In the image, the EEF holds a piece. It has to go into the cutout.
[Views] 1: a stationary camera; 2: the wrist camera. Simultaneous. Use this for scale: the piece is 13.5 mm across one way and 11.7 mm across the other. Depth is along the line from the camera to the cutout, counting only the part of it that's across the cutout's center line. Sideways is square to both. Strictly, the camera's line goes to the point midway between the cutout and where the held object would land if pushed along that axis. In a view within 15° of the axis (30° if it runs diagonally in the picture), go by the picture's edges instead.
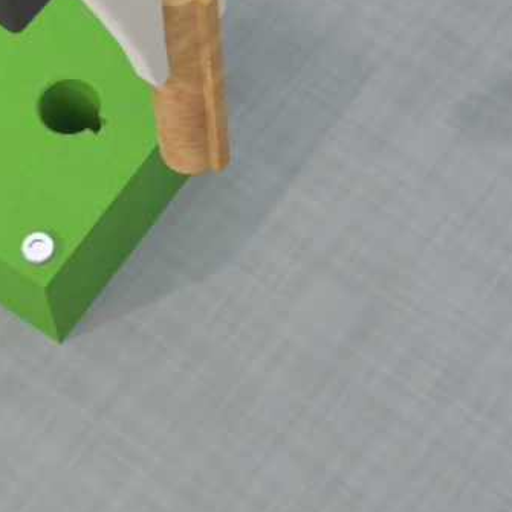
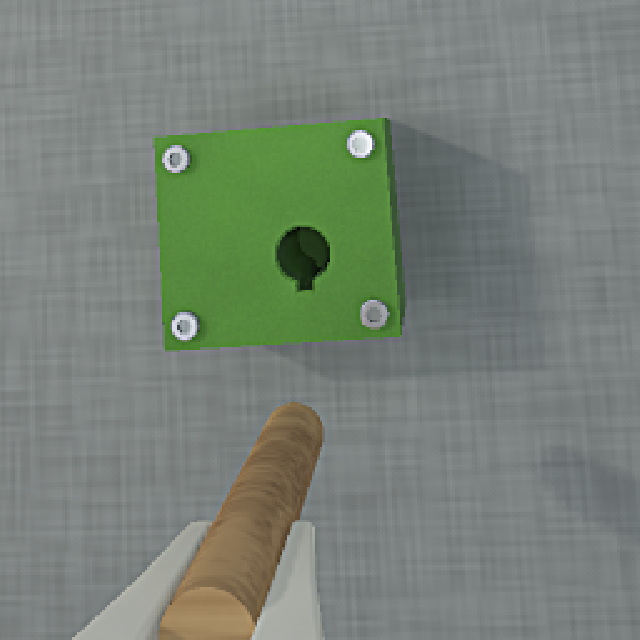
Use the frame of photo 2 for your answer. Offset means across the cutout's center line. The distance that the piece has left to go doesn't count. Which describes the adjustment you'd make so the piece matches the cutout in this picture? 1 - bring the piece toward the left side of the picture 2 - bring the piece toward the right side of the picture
1
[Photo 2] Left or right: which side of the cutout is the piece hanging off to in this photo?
right
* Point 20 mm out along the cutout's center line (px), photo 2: [286, 271]
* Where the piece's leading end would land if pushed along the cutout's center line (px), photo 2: [310, 398]
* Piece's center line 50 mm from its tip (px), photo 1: [176, 9]
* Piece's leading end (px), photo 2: [294, 434]
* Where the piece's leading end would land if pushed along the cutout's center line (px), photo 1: [196, 189]
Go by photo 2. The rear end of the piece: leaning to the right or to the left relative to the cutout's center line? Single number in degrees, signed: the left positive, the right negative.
0
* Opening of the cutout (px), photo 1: [69, 105]
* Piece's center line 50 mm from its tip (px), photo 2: [231, 584]
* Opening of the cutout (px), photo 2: [303, 254]
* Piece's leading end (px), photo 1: [191, 145]
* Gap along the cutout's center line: 19.7 mm
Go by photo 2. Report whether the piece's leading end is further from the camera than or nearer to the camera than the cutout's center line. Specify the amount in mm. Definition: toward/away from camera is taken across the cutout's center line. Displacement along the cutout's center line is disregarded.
Further, 25.1 mm
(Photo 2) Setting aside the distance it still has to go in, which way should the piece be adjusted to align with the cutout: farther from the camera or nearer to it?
Nearer
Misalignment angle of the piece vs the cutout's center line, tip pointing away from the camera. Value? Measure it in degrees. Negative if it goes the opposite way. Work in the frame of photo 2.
1
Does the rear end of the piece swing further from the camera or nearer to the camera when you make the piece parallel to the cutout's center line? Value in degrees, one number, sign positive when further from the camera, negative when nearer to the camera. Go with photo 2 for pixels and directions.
1
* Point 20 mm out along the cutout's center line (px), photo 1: [59, 57]
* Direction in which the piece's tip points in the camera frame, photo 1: [0.03, 0.49, 0.87]
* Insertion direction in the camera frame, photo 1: [0.03, 0.48, 0.88]
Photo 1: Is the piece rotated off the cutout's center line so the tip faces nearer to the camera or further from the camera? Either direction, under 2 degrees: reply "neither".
neither
